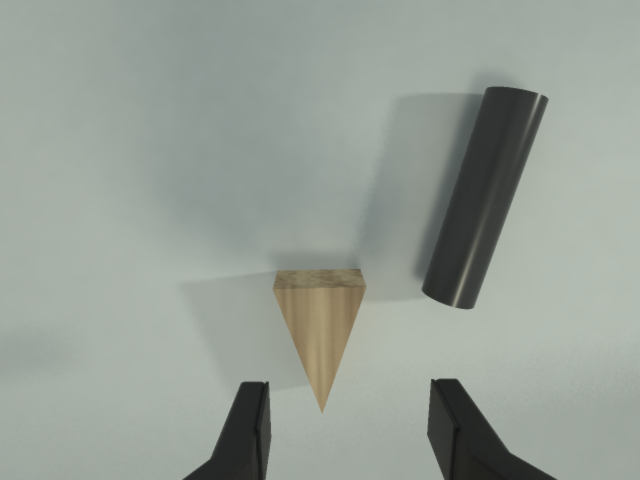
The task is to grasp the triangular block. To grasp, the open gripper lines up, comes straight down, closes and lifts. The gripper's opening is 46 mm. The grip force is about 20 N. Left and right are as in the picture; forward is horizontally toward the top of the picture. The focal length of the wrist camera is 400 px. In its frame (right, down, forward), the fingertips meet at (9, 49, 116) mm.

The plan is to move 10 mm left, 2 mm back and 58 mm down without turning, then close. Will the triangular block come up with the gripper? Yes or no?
Yes

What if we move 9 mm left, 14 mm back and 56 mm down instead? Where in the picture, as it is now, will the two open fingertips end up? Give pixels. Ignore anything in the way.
(262, 352) and (369, 351)

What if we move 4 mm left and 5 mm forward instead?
(257, 395) and (417, 393)
